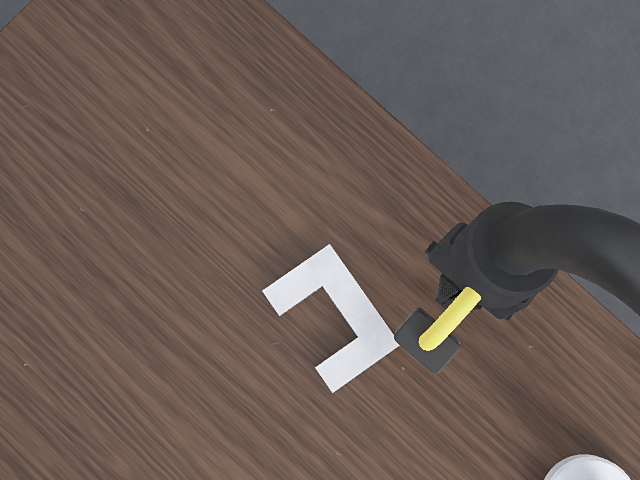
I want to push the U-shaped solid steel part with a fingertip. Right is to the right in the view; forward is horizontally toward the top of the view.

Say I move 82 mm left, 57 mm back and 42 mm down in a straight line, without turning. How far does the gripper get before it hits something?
All the way
